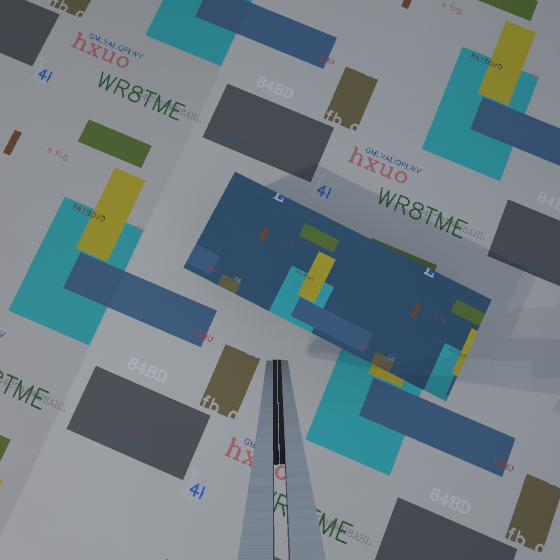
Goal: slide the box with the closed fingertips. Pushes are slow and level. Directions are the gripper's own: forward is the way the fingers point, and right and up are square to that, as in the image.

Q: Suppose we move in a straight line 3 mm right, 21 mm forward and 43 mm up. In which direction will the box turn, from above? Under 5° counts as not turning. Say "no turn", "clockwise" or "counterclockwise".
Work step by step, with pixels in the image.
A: The push goes from [277, 365] to [280, 251].
In the image, it goes mostly up.
The center of mass is at [331, 285].
The push's line passes left of the center of mass.
Pushing up, left of the center of mass, turns it clockwise.
Answer: clockwise

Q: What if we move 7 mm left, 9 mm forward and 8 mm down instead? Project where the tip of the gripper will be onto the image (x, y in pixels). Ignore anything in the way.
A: [261, 367]
